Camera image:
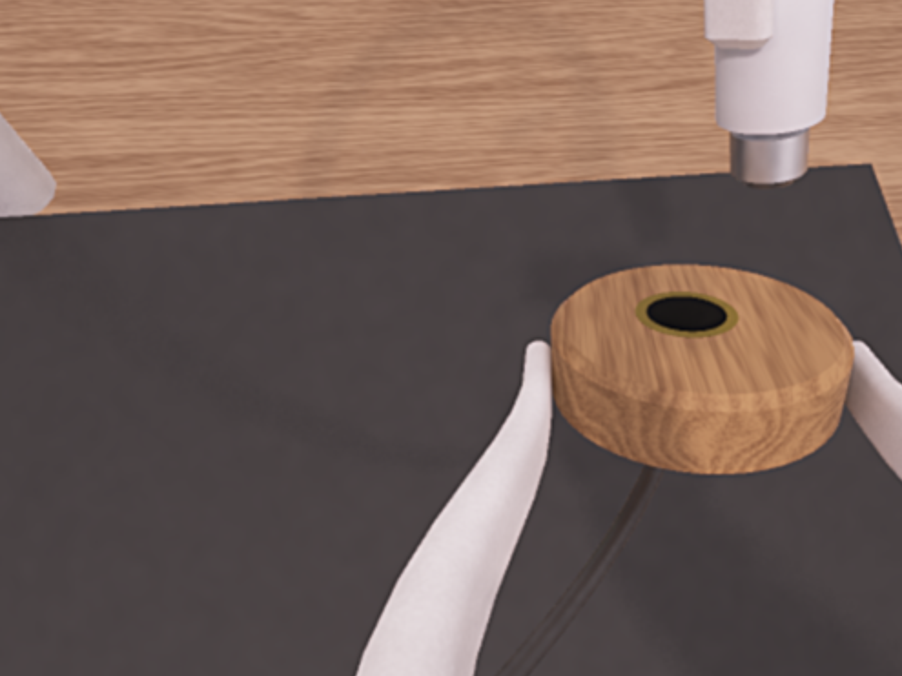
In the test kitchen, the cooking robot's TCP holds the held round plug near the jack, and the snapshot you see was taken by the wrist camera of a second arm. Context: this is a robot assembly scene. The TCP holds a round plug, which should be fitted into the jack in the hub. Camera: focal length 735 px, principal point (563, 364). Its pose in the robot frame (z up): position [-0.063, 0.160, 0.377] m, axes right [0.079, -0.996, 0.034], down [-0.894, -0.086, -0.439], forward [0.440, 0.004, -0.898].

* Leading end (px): (767, 178)
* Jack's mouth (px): (686, 313)
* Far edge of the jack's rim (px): (689, 296)
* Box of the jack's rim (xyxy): [645, 296, 727, 332]
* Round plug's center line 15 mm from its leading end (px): (769, 111)
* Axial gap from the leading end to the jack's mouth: 22.6 mm
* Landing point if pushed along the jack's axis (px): (754, 272)
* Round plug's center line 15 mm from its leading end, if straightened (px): (777, 109)
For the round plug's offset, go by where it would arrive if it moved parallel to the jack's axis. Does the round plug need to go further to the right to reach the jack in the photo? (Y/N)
N
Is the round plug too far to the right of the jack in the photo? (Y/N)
Y
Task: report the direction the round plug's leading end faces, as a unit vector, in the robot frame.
[-0.46, -0.20, -0.87]
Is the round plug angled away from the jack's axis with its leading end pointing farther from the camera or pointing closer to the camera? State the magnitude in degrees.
6° farther
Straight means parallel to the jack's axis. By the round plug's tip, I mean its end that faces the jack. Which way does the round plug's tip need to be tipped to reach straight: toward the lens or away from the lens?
Toward the lens, by 6°.
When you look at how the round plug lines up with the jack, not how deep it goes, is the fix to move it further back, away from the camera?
No
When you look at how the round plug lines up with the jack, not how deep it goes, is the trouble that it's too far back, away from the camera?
Yes
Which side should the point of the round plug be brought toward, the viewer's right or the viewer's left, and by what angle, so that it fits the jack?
The viewer's left, 6°
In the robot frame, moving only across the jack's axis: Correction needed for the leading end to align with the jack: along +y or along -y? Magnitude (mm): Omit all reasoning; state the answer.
18.2 mm +y
